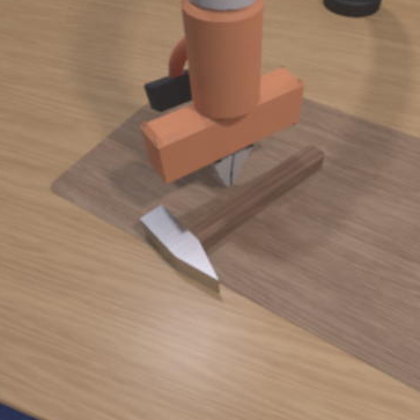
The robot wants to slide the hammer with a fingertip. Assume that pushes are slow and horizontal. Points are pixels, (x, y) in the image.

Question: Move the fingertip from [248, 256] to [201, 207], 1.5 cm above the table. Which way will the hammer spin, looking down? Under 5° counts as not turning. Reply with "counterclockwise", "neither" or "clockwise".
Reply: counterclockwise
